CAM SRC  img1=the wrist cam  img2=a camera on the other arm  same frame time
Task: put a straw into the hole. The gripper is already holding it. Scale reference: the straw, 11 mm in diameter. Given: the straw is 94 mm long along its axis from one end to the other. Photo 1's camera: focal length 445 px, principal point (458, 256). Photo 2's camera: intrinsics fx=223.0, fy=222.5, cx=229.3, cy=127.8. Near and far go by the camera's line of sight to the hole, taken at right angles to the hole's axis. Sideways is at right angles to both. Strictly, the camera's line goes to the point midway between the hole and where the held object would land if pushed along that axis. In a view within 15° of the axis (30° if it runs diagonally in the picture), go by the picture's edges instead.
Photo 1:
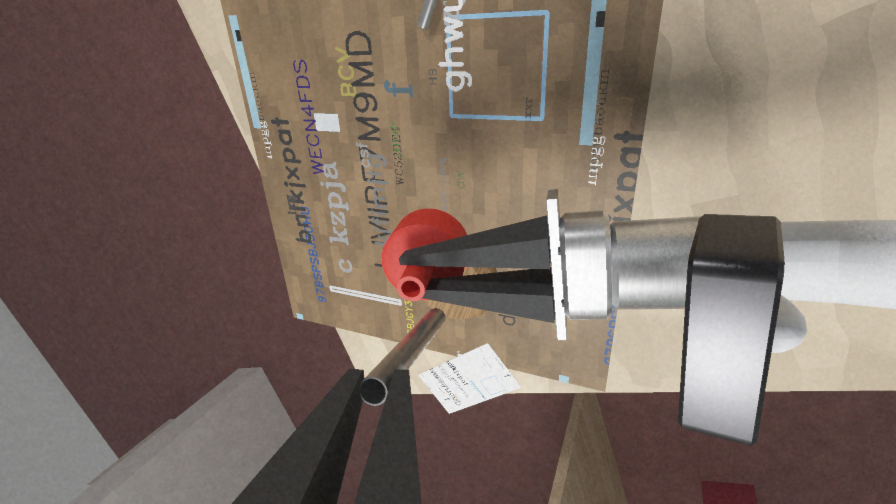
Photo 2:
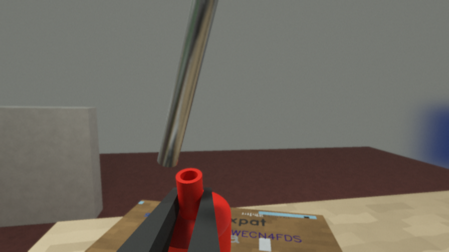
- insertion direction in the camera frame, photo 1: [0.13, -0.43, 0.89]
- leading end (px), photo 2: (167, 161)
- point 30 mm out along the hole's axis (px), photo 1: (398, 316)
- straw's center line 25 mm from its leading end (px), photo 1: (424, 331)
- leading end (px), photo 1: (436, 317)
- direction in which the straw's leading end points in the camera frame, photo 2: [-0.29, 0.89, 0.36]
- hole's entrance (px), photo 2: (189, 175)
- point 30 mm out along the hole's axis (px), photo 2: (185, 135)

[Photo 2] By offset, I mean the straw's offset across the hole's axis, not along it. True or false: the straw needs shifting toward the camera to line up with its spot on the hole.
False
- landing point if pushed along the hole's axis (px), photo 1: (442, 297)
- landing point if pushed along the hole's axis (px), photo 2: (171, 193)
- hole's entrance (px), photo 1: (410, 289)
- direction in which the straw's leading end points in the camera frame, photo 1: [0.19, -0.15, 0.97]

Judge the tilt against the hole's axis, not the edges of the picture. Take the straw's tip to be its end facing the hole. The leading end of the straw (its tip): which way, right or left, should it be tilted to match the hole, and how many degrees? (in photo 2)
Right, 17°

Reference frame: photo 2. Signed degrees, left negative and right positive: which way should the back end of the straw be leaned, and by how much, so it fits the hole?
-17°

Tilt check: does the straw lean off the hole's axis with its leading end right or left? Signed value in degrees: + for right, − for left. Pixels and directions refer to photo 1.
9

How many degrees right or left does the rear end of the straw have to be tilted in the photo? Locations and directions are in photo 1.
9° right.
